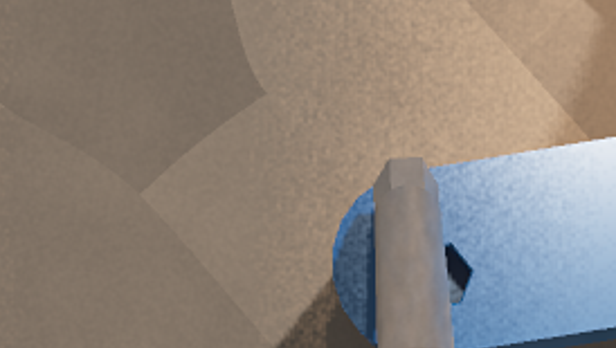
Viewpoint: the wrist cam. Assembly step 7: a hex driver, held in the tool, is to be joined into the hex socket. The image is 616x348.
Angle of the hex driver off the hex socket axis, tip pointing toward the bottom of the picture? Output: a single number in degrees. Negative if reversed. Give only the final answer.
-28

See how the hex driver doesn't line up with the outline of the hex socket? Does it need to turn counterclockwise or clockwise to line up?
counterclockwise

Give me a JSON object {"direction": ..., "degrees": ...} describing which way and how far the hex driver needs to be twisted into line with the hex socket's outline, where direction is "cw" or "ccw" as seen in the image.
{"direction": "ccw", "degrees": 9}

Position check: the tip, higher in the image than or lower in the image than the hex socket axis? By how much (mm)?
higher, 9 mm

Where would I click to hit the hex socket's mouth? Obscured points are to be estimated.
(438, 276)

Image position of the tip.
(405, 183)

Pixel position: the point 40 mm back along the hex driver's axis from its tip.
(415, 337)

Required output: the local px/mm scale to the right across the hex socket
8.9

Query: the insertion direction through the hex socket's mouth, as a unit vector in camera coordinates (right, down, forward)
[0.02, -0.07, 1.00]

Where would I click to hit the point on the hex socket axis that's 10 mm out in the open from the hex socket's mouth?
(437, 267)

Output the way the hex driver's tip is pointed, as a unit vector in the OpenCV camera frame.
[-0.03, -0.53, 0.84]

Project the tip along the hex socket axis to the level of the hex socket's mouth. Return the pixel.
(407, 191)

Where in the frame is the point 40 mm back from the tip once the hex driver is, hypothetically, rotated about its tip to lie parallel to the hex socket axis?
(389, 122)
